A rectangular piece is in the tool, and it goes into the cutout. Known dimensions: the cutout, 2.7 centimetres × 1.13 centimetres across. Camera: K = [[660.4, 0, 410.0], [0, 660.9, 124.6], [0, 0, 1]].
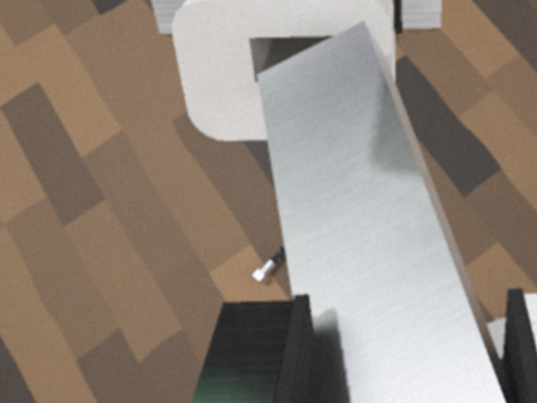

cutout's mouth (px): [310, 59]
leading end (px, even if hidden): [320, 60]
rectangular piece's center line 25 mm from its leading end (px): [341, 138]
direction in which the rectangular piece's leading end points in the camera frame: [-0.26, -0.69, 0.68]
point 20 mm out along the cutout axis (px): [299, 97]
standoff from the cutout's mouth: 3.9 mm
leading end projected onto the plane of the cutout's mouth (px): [322, 54]
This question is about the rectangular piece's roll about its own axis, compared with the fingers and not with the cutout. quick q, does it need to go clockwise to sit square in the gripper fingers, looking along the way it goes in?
yes
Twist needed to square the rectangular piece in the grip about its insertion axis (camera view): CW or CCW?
CW
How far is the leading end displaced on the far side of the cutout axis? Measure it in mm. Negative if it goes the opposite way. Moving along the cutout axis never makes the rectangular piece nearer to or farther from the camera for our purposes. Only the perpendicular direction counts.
-2.1
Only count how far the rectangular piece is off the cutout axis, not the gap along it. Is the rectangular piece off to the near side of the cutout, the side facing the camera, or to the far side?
near
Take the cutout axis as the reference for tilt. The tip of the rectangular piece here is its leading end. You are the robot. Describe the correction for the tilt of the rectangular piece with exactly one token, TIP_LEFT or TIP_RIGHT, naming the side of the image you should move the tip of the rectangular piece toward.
TIP_RIGHT
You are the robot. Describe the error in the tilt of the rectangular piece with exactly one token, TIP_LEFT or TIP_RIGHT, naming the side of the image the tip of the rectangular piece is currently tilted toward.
TIP_LEFT
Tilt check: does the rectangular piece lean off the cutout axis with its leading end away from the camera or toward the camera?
toward
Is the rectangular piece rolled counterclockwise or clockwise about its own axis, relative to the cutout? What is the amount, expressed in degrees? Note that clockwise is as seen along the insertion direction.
23 degrees counterclockwise
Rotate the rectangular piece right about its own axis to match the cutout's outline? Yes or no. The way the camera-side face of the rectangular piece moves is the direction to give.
yes
